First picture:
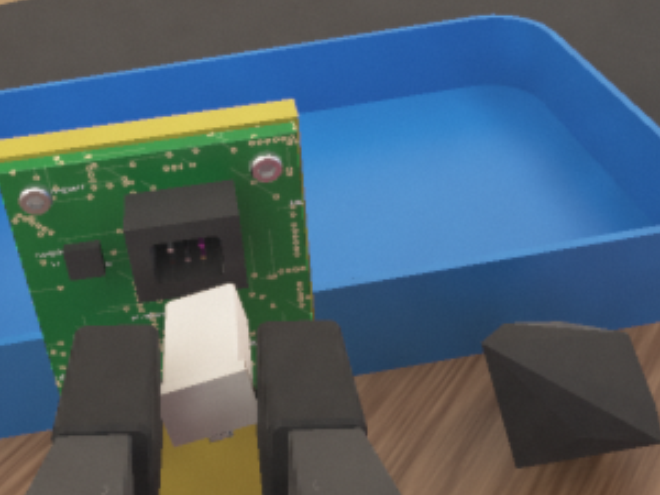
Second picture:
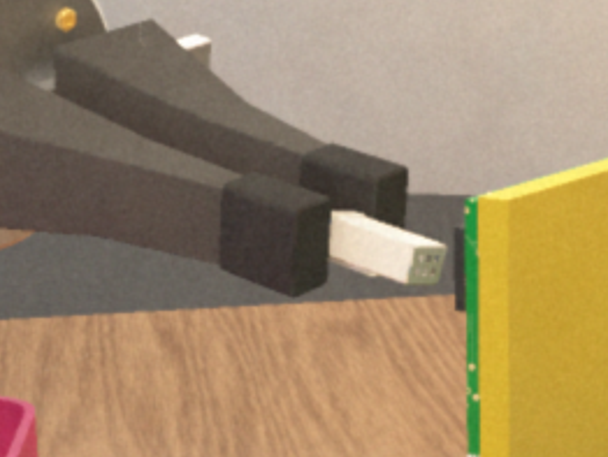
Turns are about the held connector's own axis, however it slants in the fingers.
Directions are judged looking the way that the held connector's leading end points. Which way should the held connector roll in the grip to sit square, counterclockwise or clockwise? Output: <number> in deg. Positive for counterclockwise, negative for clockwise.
-18
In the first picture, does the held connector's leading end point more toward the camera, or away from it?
away
